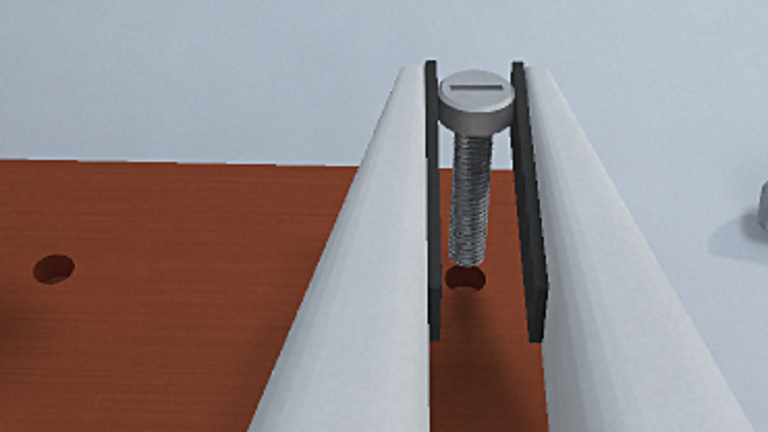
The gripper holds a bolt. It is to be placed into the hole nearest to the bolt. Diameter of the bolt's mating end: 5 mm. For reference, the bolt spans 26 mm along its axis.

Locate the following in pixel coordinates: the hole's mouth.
(465, 278)

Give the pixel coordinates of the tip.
(466, 255)

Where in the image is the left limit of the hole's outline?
(444, 277)

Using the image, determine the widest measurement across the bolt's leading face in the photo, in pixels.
36

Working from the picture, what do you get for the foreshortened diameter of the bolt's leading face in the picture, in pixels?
23

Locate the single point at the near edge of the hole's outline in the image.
(464, 294)

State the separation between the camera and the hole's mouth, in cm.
17.6 cm

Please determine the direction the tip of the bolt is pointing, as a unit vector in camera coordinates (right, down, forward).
[-0.01, 0.86, 0.52]

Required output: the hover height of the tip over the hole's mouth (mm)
4

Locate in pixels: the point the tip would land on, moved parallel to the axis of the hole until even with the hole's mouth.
(465, 279)

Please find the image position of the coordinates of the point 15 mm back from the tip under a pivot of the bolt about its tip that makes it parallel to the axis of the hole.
(470, 171)

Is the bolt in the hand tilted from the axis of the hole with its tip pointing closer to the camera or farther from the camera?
closer

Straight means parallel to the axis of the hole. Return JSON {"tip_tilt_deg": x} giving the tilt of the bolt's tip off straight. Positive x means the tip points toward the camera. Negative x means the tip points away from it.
{"tip_tilt_deg": 6}

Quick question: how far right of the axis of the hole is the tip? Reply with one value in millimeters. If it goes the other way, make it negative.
0
